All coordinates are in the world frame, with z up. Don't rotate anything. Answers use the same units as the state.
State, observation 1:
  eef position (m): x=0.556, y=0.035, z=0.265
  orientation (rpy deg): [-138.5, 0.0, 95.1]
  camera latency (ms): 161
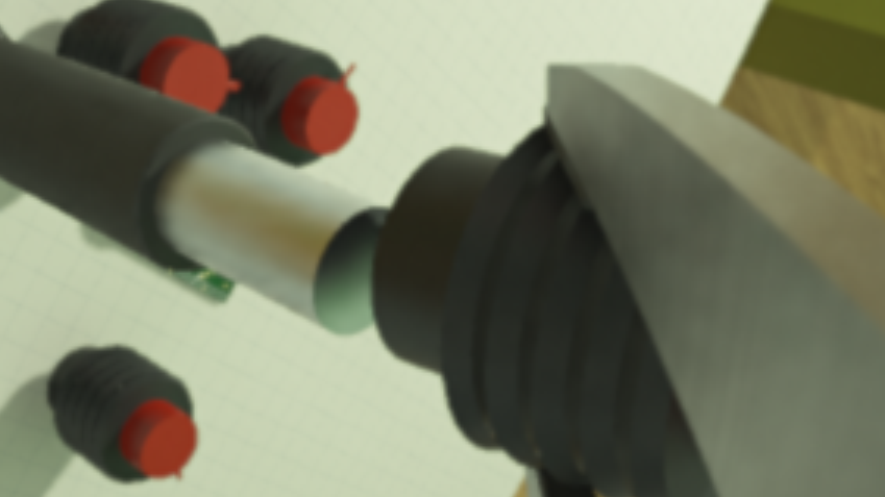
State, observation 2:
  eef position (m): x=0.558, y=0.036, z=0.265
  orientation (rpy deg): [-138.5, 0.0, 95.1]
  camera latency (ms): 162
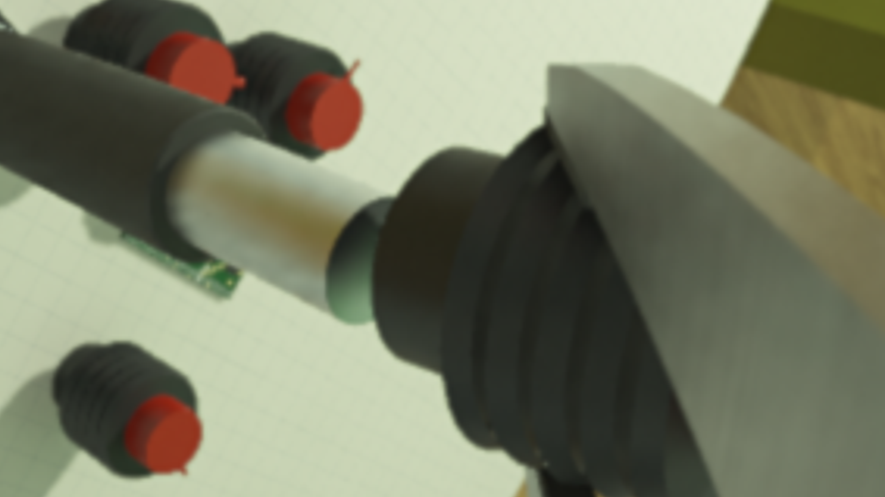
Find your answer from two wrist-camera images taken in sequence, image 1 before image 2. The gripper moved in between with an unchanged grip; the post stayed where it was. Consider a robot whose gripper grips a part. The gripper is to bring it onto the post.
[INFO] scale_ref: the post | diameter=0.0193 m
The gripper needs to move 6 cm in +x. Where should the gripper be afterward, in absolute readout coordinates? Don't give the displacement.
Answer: x=0.618, y=0.036, z=0.265
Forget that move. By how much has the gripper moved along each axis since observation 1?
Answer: x=0.002, y=0.001, z=0.000
